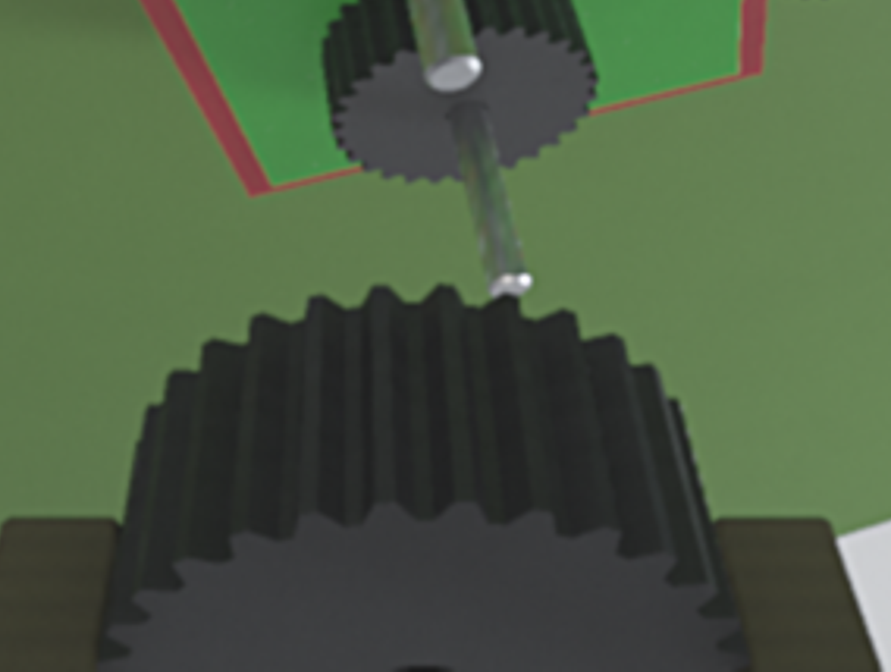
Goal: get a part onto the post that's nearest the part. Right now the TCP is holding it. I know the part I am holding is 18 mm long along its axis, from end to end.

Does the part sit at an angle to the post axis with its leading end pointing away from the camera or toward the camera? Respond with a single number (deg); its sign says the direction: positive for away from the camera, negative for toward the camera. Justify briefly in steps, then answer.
If it were straight, the part would be seen about 74° from end-on
It's seen about 60° from end-on
Its rear end leans 74 - 60 = 14° toward the camera, so its leading end points away from the camera
So: +14
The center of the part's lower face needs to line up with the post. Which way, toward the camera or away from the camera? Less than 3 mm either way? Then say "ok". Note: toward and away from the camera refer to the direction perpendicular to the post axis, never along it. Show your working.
Leading end at (411, 468), post at (453, 76)
Gap along the axis ≈ 45.8 mm
Pushed straight on, it lands at (348, 69)
Its miss has a component of 28.5 px toward the camera
Scale that way ≈ 4.25 px/mm
Offset = 28.5 / 4.25 = 6.7 mm
So: away
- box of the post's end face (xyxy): [430, 62, 475, 89]
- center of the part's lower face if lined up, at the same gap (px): (546, 462)
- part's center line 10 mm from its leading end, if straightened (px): (431, 592)
